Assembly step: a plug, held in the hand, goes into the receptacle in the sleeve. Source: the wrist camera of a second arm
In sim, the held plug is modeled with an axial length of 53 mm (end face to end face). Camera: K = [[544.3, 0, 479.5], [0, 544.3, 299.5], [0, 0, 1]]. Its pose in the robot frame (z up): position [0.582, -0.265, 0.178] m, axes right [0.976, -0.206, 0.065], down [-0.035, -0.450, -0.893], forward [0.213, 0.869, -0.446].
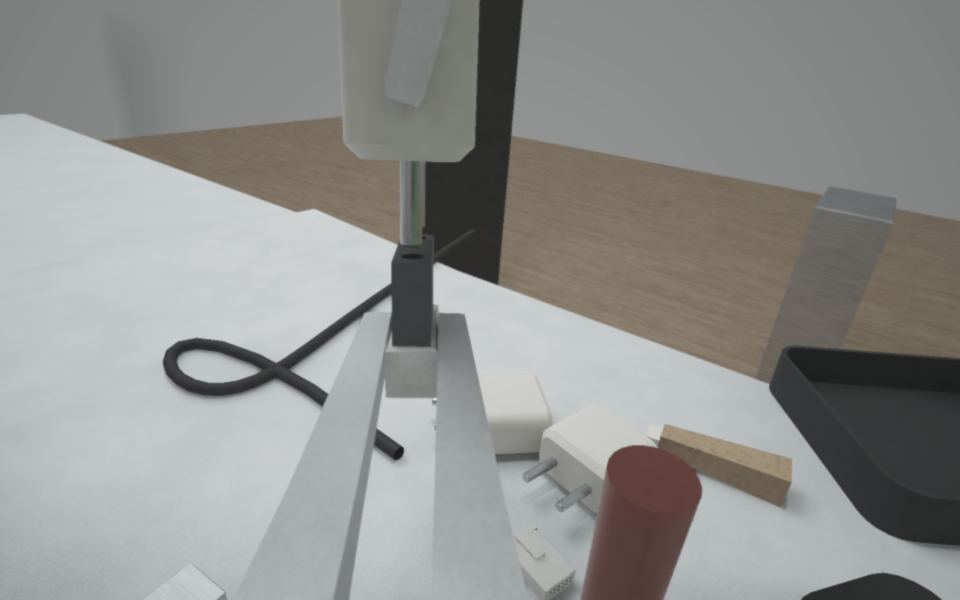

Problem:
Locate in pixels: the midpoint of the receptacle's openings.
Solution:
(414, 246)

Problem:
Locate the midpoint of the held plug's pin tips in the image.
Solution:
(413, 236)

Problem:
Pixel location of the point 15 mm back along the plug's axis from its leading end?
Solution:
(413, 167)

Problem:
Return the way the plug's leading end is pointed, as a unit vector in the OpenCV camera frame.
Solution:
[-0.04, 0.95, 0.31]

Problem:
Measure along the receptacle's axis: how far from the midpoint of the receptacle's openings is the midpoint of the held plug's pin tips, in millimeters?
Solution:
2.3 mm

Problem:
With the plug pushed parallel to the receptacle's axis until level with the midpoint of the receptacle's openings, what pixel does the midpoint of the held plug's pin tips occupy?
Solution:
(413, 246)

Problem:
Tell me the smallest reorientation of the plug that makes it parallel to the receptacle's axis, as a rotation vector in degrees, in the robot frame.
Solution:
[0, 0, 0]

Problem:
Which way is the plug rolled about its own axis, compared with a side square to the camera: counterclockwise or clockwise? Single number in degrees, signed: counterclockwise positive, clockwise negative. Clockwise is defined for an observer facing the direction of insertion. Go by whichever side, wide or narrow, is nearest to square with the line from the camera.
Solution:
-3

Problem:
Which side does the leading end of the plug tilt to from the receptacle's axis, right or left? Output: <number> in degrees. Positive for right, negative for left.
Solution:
0

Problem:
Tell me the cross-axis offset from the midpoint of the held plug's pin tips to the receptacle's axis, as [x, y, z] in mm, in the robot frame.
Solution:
[0.2, 0.0, 0.0]

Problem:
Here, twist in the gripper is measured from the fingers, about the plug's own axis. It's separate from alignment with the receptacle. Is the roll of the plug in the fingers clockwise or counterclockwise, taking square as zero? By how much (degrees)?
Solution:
4 deg counterclockwise

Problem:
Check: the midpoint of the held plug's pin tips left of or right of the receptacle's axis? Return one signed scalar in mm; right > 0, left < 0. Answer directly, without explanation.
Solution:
-0.2

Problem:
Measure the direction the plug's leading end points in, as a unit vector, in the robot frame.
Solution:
[0.00, -0.15, -0.99]

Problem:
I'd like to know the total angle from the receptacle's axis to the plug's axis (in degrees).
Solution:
0
